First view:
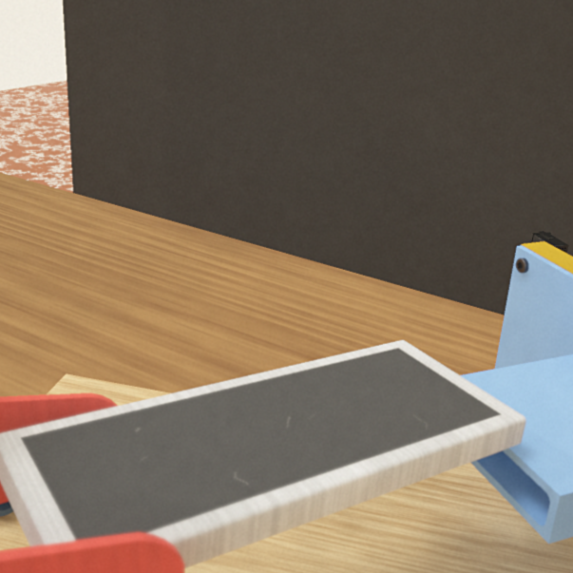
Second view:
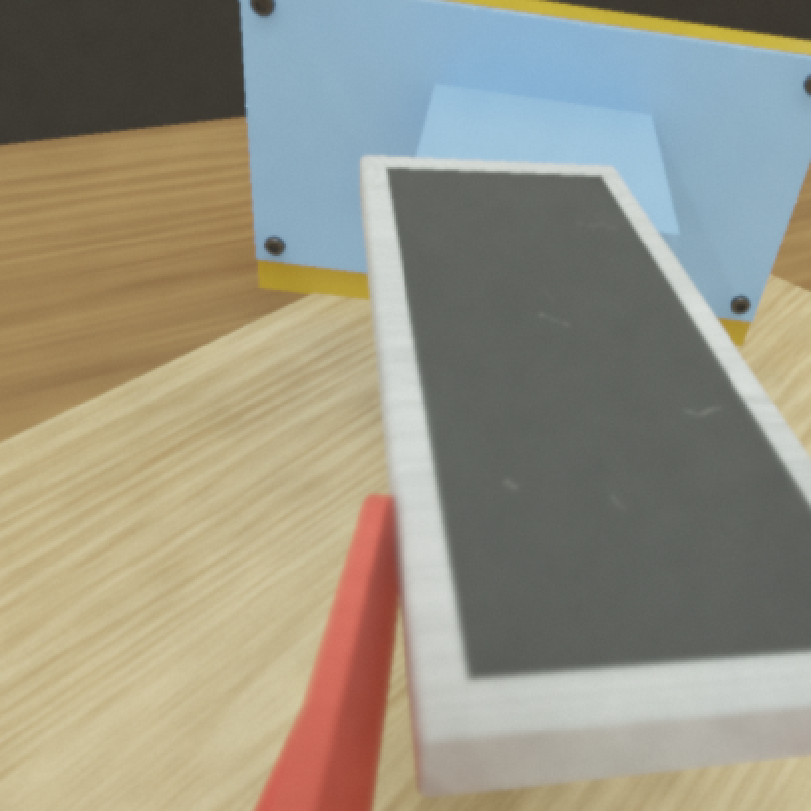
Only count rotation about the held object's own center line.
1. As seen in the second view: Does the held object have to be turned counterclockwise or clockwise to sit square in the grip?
counterclockwise
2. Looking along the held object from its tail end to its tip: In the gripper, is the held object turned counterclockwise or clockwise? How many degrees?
clockwise, 4 degrees
